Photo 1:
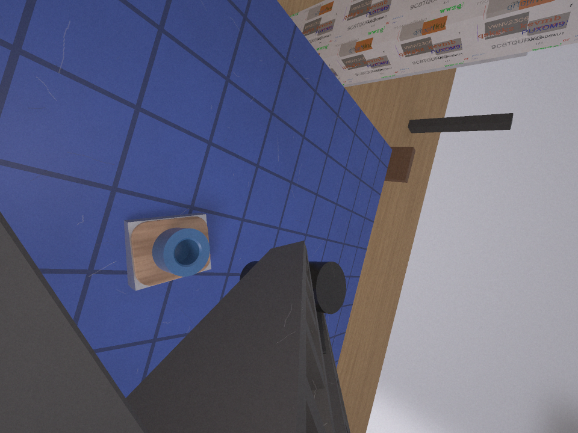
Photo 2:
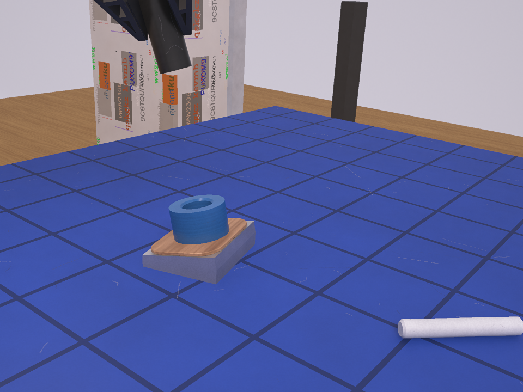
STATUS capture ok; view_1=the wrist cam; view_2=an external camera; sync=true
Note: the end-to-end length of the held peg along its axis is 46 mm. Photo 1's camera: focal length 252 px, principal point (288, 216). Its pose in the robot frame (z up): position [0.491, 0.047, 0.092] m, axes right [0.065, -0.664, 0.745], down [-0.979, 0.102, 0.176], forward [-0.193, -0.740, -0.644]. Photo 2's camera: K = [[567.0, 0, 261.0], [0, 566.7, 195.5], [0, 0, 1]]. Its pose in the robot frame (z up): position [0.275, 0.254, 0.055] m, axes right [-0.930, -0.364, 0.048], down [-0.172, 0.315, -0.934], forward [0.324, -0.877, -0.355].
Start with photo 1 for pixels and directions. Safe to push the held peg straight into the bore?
Not yet. Swing the held peg's back end 5° down in the image and 5° away from the camera, pivoting on its tip. Shift the held peg 7 mm up in the image and 4 mm away from the camera. Then slide it straight in.
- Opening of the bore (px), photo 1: (188, 252)
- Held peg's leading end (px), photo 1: (255, 280)
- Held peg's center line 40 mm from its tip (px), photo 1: (319, 286)
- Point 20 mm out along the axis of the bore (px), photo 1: (202, 254)
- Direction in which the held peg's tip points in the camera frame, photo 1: [-0.71, 0.12, 0.70]
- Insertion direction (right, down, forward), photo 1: [-0.74, 0.01, 0.67]
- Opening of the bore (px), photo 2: (196, 203)
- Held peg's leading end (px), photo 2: (176, 69)
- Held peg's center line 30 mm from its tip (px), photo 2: (160, 15)
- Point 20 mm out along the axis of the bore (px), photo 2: (191, 172)
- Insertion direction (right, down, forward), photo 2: [0.12, 0.95, 0.29]
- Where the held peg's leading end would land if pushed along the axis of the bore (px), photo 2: (198, 207)
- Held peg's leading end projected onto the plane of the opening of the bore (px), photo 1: (179, 261)
